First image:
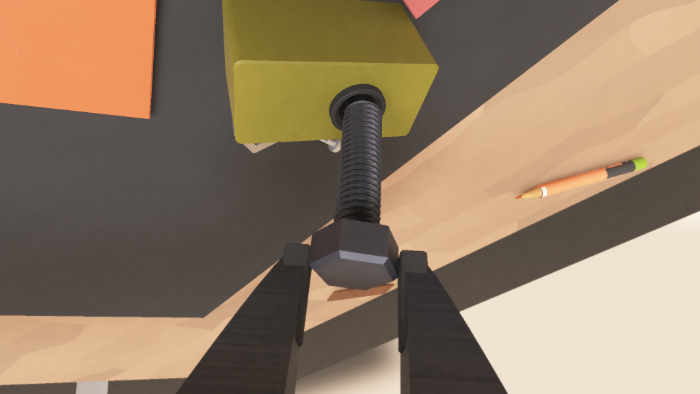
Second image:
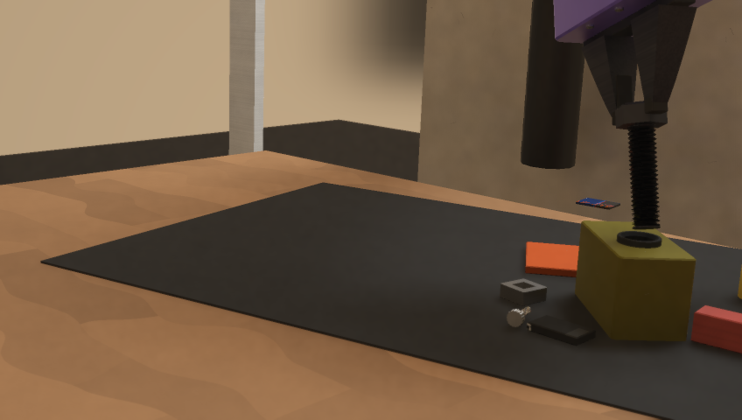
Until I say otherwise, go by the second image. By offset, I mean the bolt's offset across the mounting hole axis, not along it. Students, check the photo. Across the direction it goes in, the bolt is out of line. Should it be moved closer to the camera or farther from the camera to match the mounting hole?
Closer
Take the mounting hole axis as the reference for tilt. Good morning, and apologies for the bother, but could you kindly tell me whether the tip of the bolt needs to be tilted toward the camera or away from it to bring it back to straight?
Away
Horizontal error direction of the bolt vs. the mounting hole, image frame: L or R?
R
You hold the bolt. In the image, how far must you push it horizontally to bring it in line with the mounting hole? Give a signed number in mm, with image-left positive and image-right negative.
+3.2 mm
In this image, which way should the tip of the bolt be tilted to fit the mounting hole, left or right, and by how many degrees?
Left, 8 degrees
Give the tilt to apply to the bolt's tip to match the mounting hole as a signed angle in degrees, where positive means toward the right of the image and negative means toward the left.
-8°
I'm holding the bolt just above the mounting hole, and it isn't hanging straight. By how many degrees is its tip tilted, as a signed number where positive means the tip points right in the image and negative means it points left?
8°
